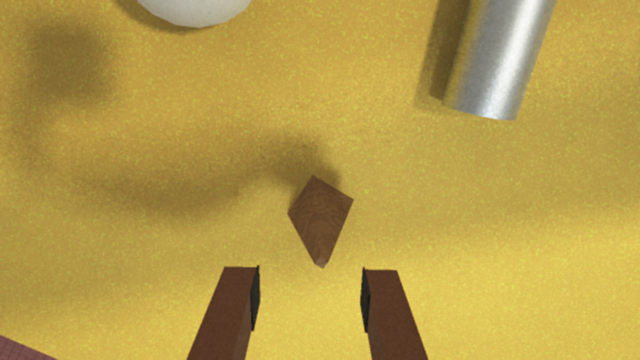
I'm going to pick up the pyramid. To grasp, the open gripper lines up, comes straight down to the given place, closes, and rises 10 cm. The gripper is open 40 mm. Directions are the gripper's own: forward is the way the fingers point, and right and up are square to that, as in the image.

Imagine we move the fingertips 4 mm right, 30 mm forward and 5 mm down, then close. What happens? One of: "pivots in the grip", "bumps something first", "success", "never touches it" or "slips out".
success

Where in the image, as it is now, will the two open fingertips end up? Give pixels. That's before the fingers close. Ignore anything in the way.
[278, 255] and [362, 257]

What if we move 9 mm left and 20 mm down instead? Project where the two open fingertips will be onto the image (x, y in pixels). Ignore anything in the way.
[239, 323] and [336, 325]

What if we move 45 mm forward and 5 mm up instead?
[272, 221] and [351, 223]

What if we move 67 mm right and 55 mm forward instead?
[399, 224] and [473, 226]

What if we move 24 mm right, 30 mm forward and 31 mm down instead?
[318, 300] and [398, 302]
